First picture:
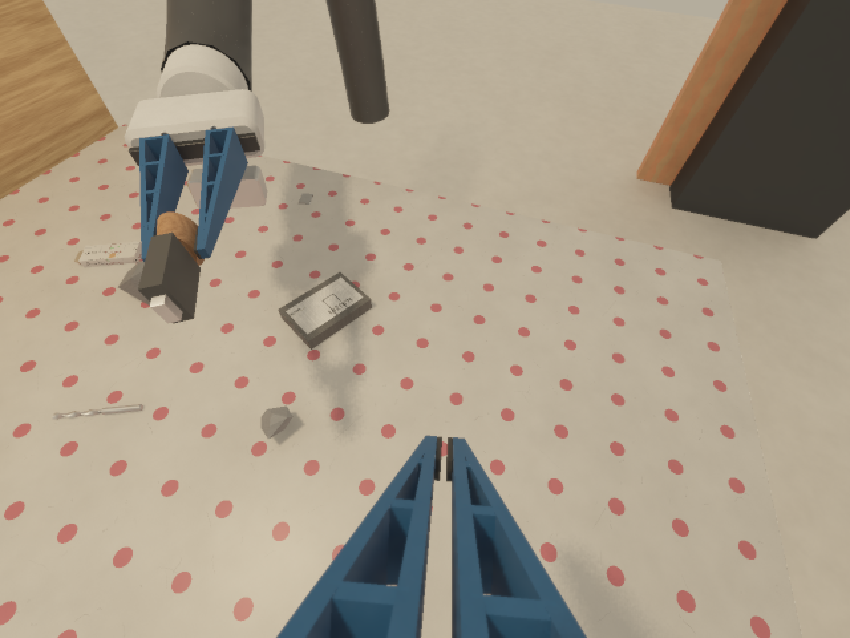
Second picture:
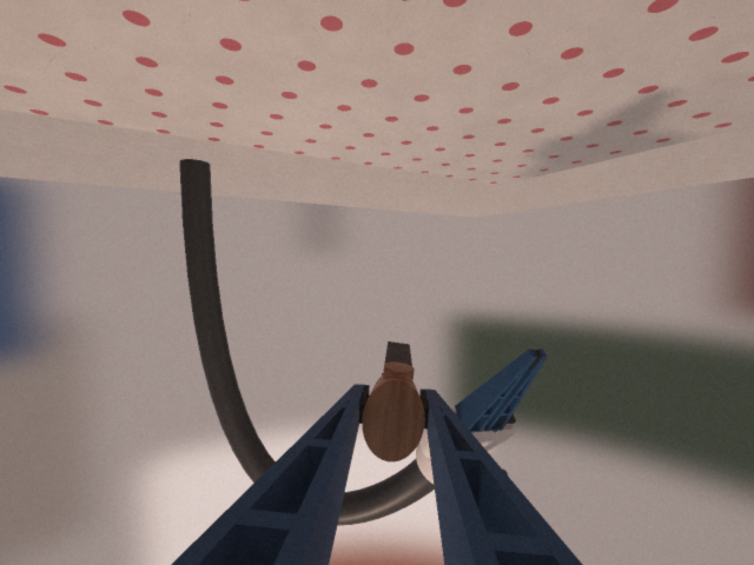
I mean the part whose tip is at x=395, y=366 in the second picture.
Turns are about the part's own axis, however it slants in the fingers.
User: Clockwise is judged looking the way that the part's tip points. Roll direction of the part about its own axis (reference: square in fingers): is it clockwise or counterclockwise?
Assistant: clockwise

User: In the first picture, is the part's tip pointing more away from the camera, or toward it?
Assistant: toward

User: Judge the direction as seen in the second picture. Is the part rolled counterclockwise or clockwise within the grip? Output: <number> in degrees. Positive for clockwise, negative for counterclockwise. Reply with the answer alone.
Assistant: 4
